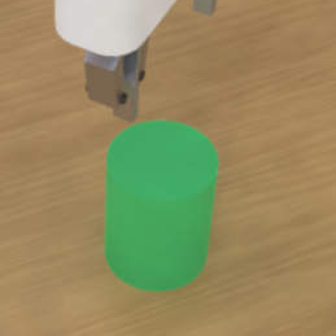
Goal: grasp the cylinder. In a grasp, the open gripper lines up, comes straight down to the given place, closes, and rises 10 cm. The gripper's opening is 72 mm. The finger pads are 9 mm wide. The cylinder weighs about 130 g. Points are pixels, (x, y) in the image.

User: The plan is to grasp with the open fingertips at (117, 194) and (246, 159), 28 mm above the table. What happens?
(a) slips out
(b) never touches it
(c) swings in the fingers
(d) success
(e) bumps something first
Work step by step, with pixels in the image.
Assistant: Way in: a finger hits the cylinder at (112, 147).
Answer: e
